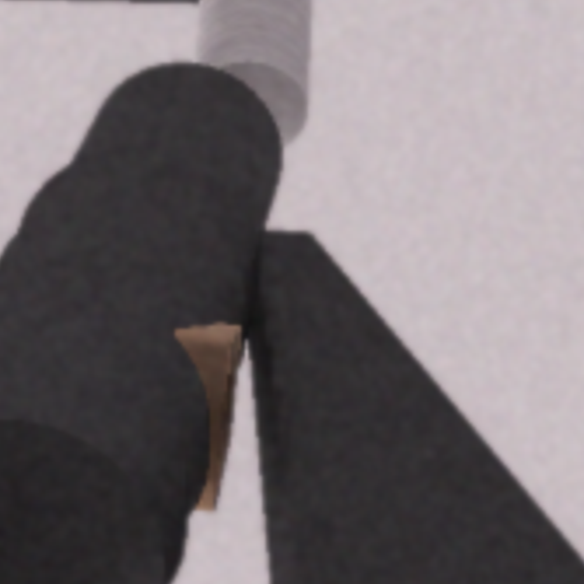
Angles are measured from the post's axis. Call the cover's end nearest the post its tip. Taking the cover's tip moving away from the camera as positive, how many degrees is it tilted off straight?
16.4°
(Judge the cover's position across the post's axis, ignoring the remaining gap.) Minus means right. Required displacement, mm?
-3 mm
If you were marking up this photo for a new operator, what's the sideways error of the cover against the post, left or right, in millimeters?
Left, 3 mm
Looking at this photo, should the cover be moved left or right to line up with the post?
It should be moved right.
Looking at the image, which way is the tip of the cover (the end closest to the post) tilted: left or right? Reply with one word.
right
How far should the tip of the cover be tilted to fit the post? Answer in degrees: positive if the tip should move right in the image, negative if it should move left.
-6.2°
